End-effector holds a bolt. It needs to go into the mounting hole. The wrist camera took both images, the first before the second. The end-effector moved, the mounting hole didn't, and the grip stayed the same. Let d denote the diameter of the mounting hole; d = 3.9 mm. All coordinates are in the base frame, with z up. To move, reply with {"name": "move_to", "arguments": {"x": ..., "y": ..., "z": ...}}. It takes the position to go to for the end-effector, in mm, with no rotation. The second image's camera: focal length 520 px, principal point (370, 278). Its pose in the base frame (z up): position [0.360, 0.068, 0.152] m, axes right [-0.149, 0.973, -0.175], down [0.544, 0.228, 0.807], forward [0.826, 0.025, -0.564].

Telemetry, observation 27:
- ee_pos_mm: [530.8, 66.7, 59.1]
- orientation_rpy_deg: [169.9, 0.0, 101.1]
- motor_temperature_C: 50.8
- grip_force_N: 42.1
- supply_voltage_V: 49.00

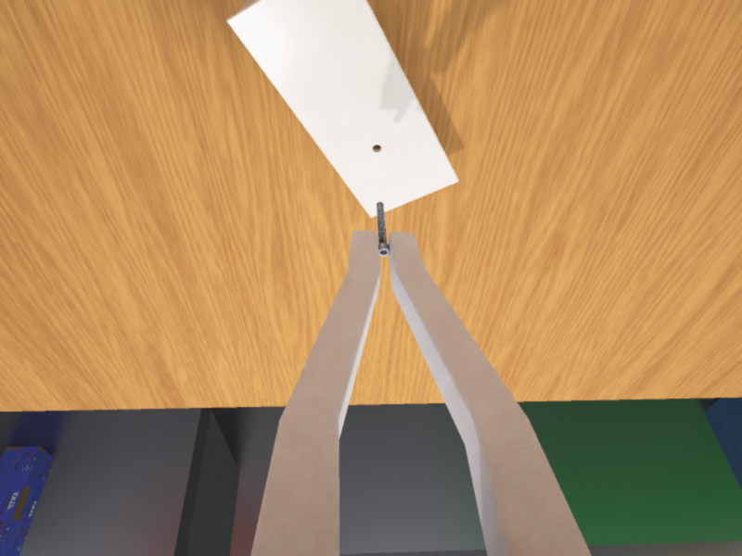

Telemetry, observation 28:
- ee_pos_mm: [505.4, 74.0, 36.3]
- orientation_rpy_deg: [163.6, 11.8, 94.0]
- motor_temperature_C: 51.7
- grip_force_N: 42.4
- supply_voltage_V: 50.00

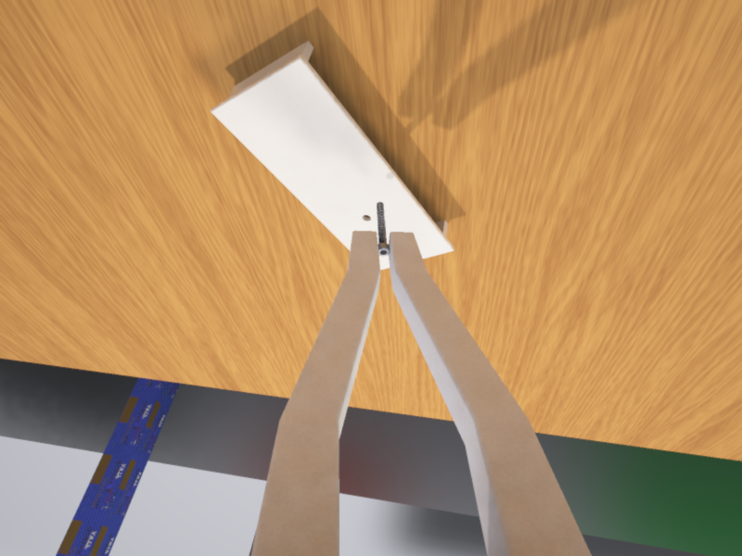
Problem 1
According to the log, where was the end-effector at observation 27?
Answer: [530.8, 66.7, 59.1]
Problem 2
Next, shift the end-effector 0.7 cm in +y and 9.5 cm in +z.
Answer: {"name": "move_to", "arguments": {"x": 505.4, "y": 81.0, "z": 131.3}}
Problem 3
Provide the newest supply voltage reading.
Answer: 50.00 V
